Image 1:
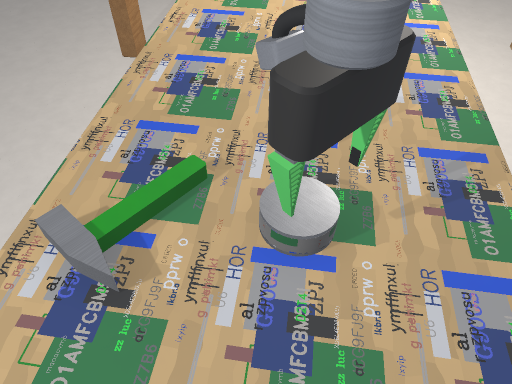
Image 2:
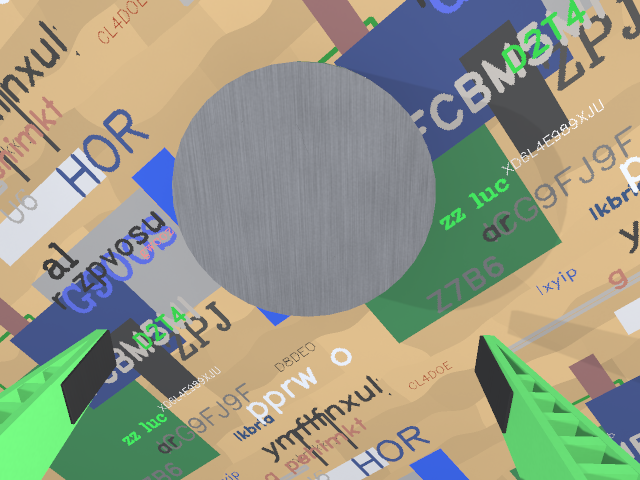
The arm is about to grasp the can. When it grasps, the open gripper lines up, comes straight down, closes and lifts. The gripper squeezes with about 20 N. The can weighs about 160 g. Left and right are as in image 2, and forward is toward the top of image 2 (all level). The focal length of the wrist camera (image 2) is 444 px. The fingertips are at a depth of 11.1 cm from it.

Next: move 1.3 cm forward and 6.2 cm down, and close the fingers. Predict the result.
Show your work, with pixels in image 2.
Open fingertips: [186, 220] and [432, 221]
Their height above the table: 1.8 cm
Way in: clear.
The fingers overlap it by 1.7 cm from their tips.
Width at the pads: 8.3 cm
Once gripped, the pads press on it about 10° from head-on.
Weight: about 160 g
Center of mass: [306, 188], 1.2 cm horizontally from the middle of where it's gripped
The pads can hold that.
Answer: It's held firmly, and lifts cleanly.
